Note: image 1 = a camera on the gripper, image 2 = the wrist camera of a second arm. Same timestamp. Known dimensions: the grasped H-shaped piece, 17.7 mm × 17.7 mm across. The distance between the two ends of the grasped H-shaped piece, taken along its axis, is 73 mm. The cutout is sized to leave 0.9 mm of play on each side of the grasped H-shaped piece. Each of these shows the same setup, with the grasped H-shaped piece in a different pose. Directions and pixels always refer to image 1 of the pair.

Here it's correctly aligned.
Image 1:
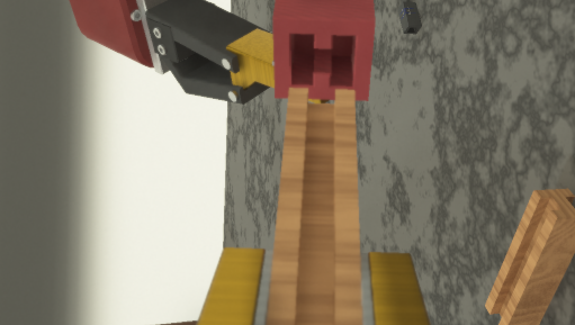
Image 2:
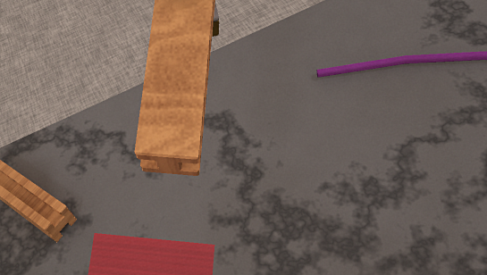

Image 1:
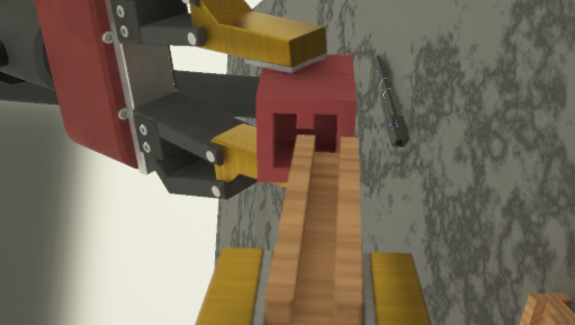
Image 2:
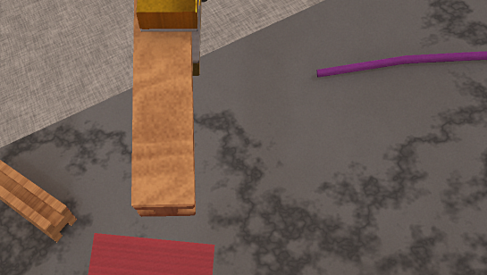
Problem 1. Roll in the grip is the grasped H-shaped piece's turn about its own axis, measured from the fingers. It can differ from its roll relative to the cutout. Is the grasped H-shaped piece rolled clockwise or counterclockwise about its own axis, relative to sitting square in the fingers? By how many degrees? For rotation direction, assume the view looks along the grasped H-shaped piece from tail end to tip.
0 degrees
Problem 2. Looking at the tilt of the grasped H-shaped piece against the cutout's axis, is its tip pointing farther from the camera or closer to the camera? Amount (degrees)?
6 degrees farther

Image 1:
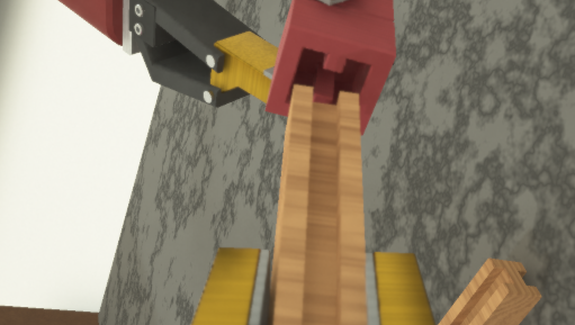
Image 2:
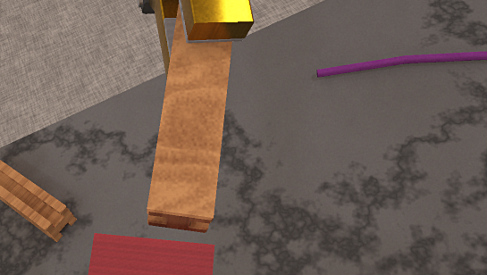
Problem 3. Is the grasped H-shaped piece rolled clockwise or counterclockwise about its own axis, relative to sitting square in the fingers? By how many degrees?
8 degrees clockwise
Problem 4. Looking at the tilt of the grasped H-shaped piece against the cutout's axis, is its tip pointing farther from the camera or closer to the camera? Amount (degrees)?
2 degrees closer
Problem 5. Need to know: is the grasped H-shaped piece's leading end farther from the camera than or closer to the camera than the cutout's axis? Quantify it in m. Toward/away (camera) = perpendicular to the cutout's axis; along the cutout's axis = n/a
0.0044 m farther
